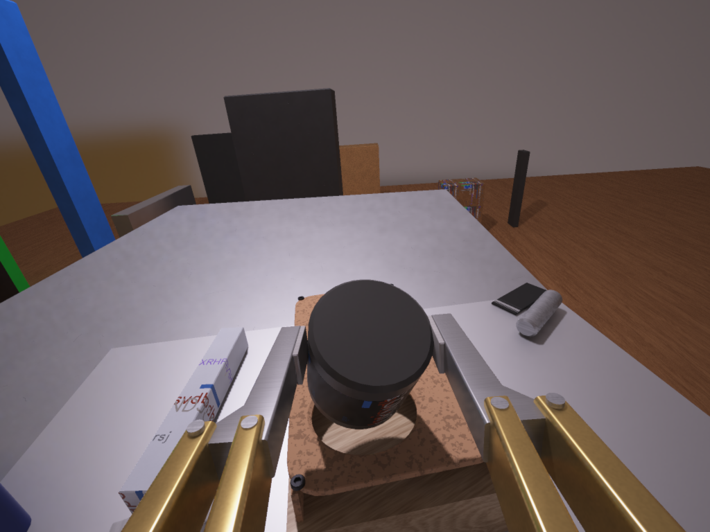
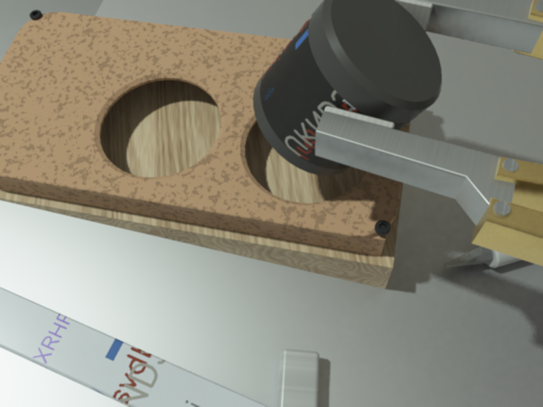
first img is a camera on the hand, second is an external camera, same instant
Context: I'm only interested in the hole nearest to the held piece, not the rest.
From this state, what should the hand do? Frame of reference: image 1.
Swing the held piece's tail end 9° left and 31° away from the camera, pivoting on its leading end. Move the held piece 2.0 mm right. Then guide it straight in.
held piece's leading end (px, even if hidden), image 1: (356, 377)
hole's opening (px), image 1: (363, 407)
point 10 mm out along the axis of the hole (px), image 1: (362, 392)
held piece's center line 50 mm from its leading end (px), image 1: (371, 329)
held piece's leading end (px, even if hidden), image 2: (306, 121)
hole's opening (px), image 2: (308, 145)
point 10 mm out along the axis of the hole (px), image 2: (308, 132)
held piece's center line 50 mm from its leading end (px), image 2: (384, 46)
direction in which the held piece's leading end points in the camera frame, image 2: [-0.49, 0.42, 0.76]
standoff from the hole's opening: 19.7 mm
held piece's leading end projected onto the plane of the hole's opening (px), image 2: (306, 148)
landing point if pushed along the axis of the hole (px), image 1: (359, 407)
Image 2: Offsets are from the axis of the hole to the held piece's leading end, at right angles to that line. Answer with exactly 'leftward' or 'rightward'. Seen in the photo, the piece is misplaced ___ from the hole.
leftward
